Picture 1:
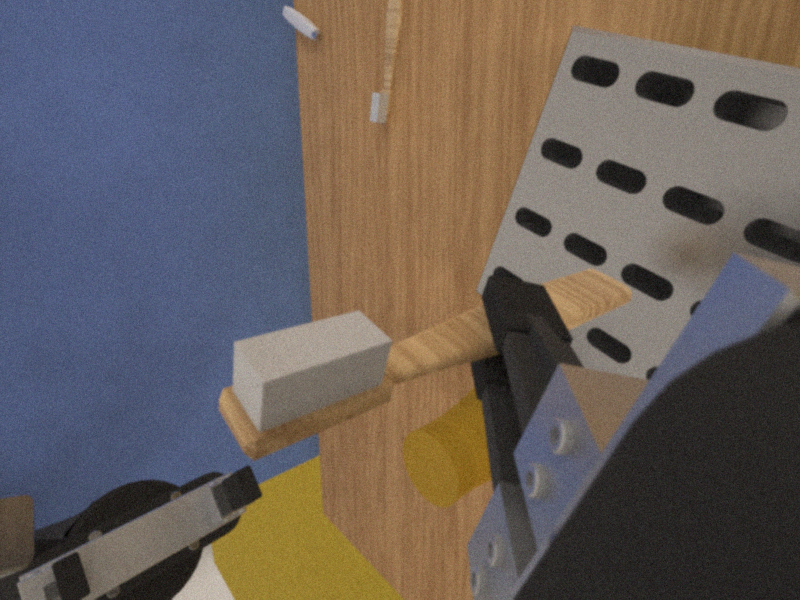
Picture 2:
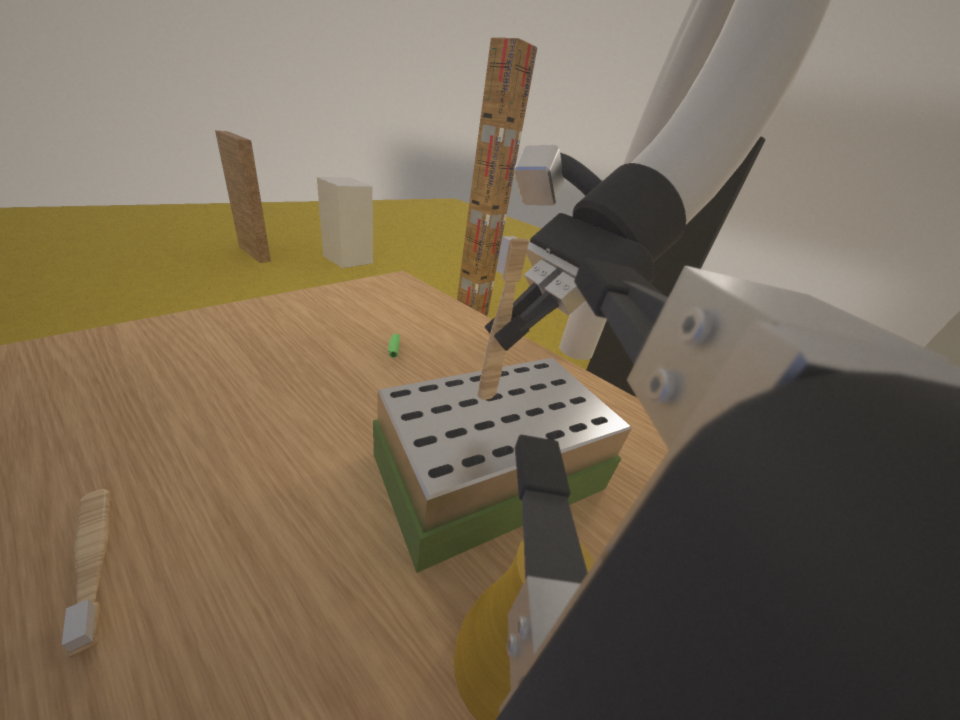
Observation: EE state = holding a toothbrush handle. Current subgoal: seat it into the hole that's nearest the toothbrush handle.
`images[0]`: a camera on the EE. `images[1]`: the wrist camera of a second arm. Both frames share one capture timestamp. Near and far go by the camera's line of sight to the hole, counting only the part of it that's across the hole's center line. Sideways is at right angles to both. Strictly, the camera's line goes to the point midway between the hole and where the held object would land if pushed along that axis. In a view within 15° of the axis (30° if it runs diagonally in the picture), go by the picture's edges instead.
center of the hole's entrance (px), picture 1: (646, 281)
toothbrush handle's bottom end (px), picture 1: (612, 284)
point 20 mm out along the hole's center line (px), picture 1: (621, 291)
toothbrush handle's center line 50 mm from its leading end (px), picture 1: (518, 318)
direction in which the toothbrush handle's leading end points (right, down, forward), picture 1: [0.75, -0.19, 0.63]
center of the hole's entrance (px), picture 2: (484, 425)
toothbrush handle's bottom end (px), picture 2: (486, 397)
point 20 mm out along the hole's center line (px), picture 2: (488, 406)
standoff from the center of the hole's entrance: 26.5 mm
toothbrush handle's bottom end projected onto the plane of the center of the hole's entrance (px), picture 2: (480, 423)
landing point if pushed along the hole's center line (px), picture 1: (646, 271)
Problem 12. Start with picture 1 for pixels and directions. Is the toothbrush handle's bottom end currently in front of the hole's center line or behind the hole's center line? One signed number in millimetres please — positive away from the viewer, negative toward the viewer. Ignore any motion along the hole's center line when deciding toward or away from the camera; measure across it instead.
-1.4
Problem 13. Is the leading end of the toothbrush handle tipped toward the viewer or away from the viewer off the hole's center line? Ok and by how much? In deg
0 deg
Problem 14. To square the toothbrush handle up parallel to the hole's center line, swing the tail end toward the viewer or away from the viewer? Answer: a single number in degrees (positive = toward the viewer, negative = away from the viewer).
0
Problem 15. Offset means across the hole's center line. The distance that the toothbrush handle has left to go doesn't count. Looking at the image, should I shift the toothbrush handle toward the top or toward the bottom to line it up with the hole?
Shift it toward the bottom of the image.
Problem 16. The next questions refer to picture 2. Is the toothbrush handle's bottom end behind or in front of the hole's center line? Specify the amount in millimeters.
behind, 1.4 mm
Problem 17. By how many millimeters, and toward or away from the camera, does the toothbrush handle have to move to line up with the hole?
1.4 mm toward the camera.
